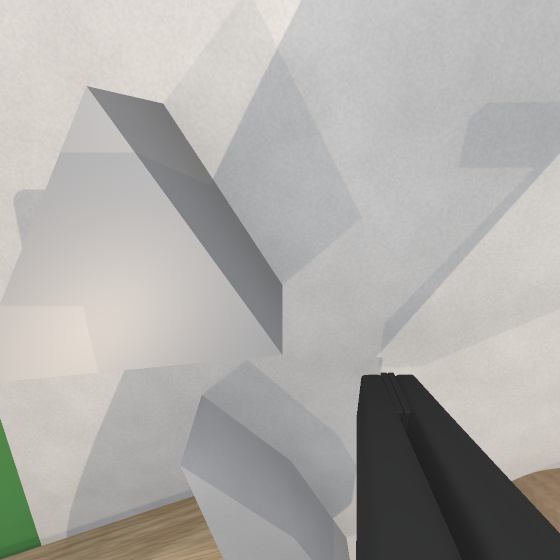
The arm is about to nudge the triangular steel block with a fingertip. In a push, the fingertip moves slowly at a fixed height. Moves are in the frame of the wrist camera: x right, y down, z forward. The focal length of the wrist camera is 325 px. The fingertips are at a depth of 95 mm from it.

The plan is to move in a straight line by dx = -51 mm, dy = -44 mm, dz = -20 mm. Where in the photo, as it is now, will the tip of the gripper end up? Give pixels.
[191, 236]

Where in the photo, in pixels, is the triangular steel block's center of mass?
[145, 265]

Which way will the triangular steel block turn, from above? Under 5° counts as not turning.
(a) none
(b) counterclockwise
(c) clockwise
b

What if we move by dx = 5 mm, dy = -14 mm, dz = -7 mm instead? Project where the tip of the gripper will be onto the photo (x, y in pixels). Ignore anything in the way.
[410, 353]

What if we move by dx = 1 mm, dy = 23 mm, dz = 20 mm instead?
[368, 440]
